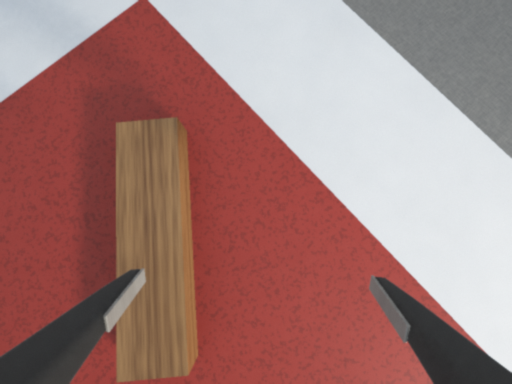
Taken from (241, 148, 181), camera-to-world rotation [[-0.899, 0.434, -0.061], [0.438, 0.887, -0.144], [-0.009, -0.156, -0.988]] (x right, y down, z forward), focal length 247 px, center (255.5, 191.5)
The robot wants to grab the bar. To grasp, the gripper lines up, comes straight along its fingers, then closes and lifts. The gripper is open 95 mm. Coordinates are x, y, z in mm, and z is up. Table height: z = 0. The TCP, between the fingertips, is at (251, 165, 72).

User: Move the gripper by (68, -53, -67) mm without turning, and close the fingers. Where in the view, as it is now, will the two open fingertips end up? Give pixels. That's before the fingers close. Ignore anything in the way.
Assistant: (72, 231) and (205, 235)

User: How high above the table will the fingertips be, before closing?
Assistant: 5 mm

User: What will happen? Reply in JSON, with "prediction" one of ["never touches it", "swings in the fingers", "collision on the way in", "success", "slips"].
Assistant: {"prediction": "success"}

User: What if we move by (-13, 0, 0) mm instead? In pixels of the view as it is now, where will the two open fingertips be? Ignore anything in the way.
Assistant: (172, 261) and (395, 268)
